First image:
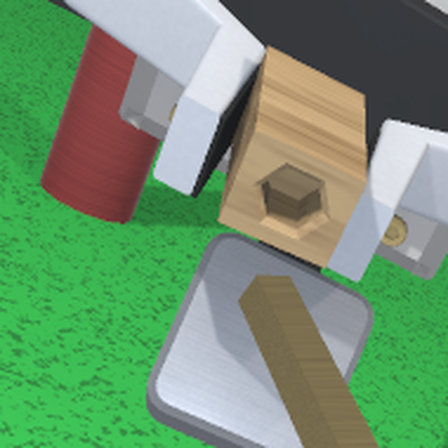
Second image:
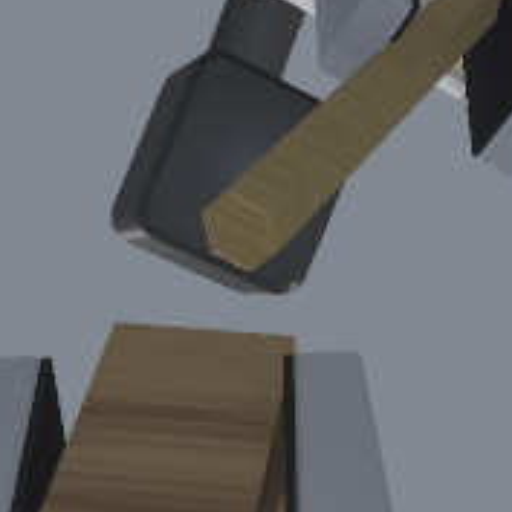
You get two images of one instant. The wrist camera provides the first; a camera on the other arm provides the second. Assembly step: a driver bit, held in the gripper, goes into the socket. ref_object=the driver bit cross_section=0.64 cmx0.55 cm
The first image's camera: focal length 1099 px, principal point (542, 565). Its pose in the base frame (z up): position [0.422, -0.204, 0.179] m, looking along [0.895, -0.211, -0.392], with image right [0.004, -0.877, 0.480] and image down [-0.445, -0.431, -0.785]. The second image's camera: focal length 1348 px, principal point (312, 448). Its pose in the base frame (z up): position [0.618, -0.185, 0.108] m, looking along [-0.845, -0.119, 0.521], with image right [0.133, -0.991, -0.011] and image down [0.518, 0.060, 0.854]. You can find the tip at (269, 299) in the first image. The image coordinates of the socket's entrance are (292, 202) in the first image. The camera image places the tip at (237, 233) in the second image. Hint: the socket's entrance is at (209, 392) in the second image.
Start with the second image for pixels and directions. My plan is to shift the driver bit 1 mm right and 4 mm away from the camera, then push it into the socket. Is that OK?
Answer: Not yet. Swing the driver bit's rear end 16° left, pivoting on its tip. Roll it 16° clockwise, as seen from its rear end. Then make that move, and guide it straight in.
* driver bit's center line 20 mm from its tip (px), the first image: (327, 418)
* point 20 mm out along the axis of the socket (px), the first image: (284, 302)
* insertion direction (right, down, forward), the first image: [-0.13, -0.68, 0.72]
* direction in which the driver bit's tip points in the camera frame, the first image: [-0.40, -0.66, 0.63]
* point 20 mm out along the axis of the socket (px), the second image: (257, 228)
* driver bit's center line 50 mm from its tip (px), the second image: (454, 20)
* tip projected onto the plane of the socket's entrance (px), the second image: (205, 337)
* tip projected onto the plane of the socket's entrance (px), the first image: (275, 240)
